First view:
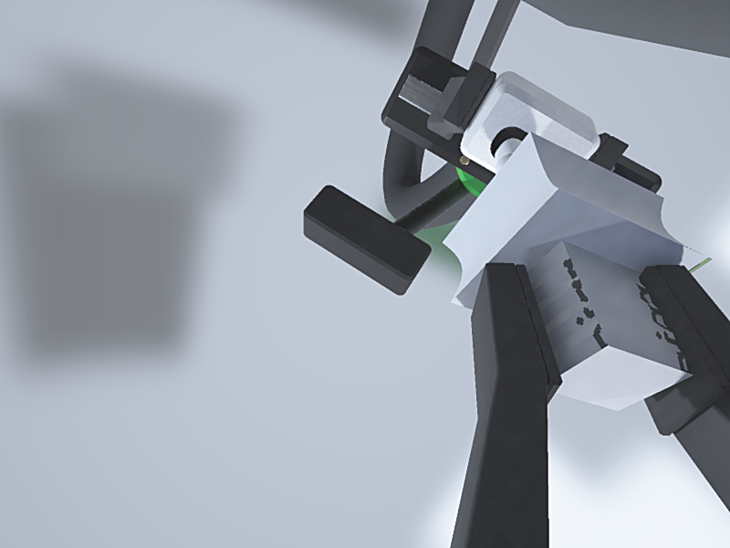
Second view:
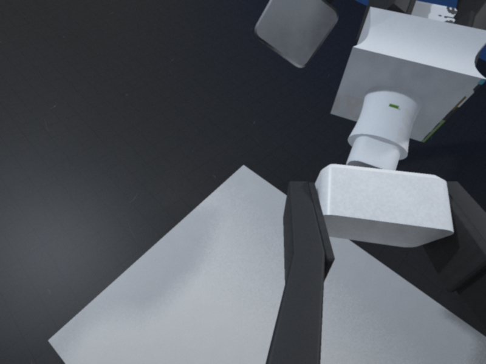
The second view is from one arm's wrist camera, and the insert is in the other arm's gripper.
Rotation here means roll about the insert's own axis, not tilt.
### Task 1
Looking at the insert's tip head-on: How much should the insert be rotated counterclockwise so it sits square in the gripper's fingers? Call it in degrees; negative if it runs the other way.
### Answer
-25

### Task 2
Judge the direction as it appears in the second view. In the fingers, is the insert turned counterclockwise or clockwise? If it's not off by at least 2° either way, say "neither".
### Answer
Counterclockwise
